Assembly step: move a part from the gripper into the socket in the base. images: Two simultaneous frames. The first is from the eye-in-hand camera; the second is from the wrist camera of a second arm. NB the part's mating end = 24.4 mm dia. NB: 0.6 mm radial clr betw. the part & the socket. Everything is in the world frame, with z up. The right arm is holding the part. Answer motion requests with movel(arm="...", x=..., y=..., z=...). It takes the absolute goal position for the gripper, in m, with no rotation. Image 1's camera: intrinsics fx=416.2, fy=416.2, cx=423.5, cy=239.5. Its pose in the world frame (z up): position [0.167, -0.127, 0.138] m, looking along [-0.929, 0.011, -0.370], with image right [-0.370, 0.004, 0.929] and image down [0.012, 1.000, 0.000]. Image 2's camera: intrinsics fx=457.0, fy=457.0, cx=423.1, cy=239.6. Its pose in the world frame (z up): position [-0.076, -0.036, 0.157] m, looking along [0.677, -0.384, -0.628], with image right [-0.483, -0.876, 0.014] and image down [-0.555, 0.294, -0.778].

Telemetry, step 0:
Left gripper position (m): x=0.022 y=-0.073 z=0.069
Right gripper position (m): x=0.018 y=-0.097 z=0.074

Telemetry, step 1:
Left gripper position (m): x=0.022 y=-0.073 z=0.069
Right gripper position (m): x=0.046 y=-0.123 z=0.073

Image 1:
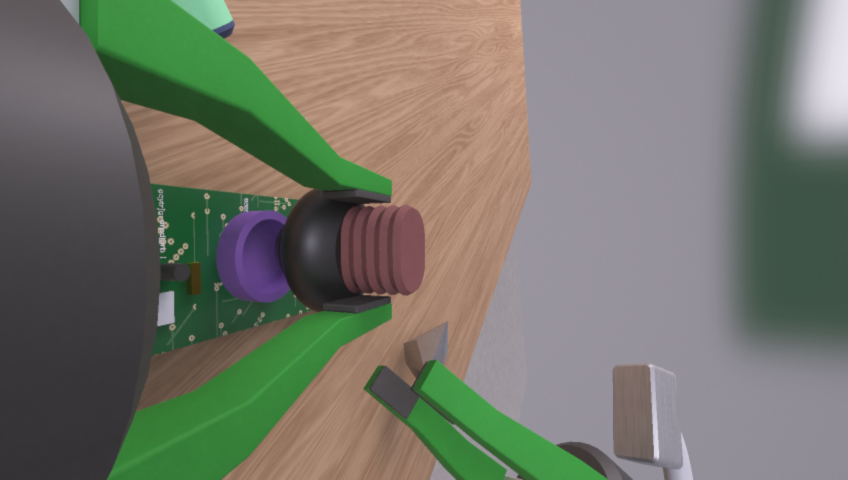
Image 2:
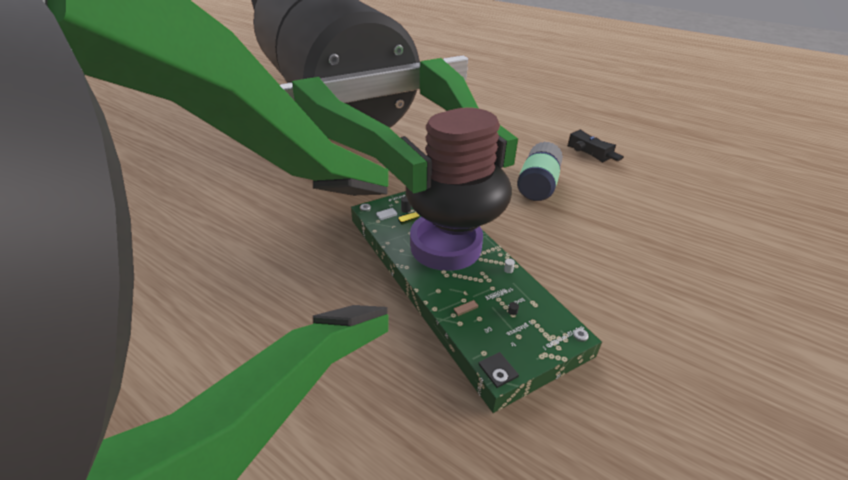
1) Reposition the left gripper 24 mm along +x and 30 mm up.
movel(arm="left", x=0.046, y=-0.073, z=0.099)

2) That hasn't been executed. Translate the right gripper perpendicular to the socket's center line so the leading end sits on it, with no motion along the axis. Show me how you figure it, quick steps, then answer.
Now at x=0.046 y=-0.123 z=0.073
Move by x=0.003 y=0.002 z=0.000
x: 0.046 + 0.003 = 0.049
y: -0.123 + 0.002 = -0.121
z: 0.073 + 0.000 = 0.073
Final answer: movel(arm="right", x=0.049, y=-0.121, z=0.073)
